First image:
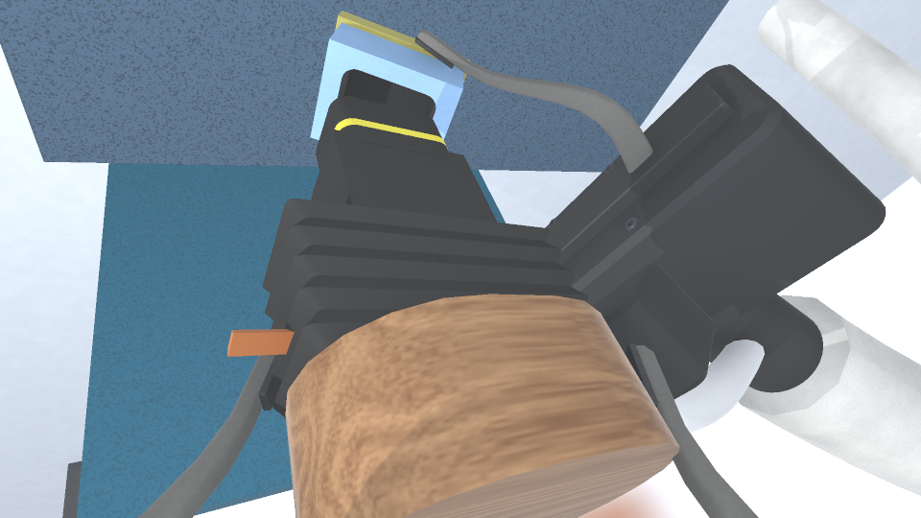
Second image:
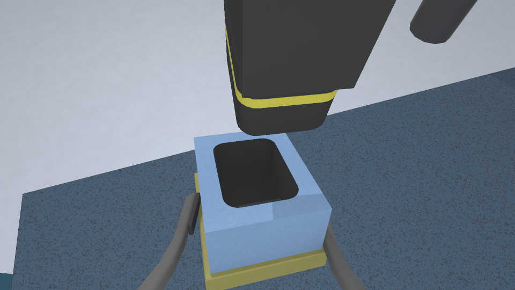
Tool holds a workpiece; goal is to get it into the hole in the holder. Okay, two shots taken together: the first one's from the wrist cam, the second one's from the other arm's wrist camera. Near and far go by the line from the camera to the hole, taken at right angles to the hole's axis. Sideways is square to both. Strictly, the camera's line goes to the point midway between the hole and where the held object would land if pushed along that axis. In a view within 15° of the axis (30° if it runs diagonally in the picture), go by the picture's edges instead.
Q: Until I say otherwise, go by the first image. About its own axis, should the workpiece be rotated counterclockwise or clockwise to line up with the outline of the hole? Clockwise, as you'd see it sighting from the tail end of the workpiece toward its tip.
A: counterclockwise

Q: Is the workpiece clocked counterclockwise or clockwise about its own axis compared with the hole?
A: clockwise

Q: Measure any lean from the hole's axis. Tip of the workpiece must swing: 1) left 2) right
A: 2

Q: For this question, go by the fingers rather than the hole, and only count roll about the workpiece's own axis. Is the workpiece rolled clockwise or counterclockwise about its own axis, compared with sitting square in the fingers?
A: clockwise

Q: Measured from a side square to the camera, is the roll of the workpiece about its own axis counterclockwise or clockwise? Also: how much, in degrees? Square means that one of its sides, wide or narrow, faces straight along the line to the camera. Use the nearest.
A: 34° clockwise

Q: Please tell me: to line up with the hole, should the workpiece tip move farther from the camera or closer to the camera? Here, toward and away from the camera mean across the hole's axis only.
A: farther

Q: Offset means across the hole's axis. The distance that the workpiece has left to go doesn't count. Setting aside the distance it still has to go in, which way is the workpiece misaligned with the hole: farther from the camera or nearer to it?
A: Nearer

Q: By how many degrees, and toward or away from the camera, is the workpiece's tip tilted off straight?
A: 3 degrees, toward the camera.
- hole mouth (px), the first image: x=384, y=114
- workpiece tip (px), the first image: x=375, y=136
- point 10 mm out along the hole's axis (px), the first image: x=379, y=128
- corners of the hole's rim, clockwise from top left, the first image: x=344, y=64, x=439, y=99, x=418, y=157, x=330, y=128
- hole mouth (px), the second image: x=252, y=167
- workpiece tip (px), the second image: x=272, y=89
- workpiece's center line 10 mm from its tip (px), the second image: x=276, y=57
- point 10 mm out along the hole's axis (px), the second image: x=252, y=139
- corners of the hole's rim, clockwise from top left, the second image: x=211, y=144, x=271, y=137, x=303, y=196, x=225, y=210
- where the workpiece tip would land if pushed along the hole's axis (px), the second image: x=267, y=165
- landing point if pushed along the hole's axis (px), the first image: x=387, y=100
